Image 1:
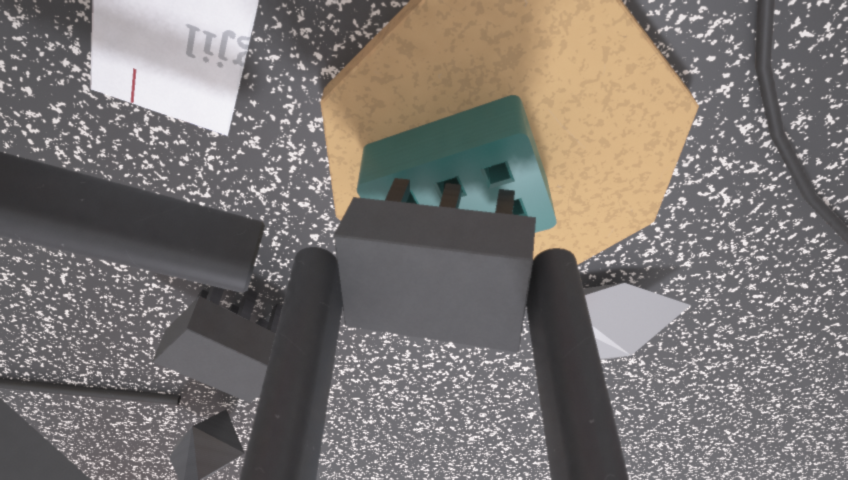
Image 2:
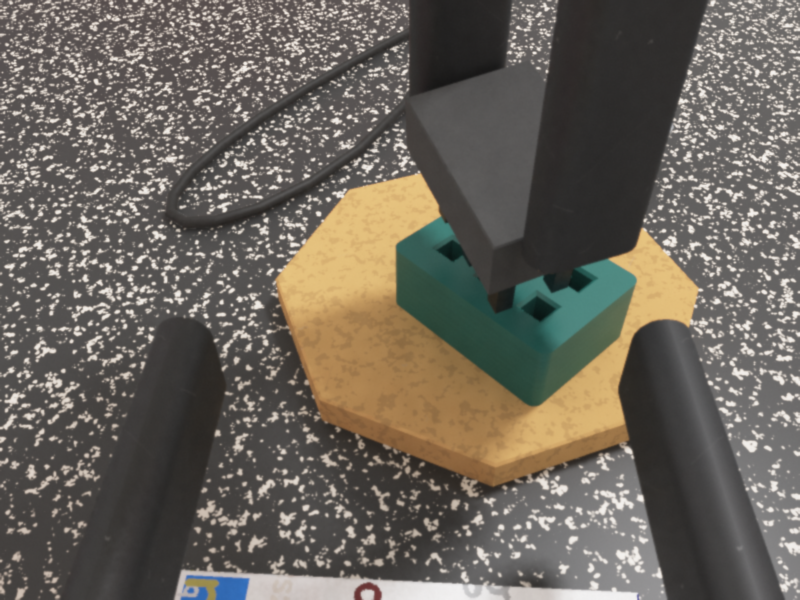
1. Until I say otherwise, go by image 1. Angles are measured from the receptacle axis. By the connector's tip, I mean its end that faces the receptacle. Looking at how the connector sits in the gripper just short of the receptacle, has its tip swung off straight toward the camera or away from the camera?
Its tip has swung 6.6° away from the camera.
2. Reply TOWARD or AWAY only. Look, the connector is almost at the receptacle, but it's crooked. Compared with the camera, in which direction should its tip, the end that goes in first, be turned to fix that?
TOWARD
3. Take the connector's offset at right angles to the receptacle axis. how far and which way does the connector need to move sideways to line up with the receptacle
1.4 mm right
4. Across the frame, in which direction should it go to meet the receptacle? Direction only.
right
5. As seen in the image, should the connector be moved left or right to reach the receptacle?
Right
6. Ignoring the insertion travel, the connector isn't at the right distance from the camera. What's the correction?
Move it farther from the camera.
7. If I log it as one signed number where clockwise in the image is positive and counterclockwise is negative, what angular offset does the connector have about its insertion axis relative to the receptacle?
21.5°
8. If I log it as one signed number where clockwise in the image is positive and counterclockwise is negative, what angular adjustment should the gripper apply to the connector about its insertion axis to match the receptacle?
-21.5°
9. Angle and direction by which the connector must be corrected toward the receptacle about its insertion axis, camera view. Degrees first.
21.5° counterclockwise
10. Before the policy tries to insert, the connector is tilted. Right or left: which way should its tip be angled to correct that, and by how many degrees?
Left, 9.8 degrees
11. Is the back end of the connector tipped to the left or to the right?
left
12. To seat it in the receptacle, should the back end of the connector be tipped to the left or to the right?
right
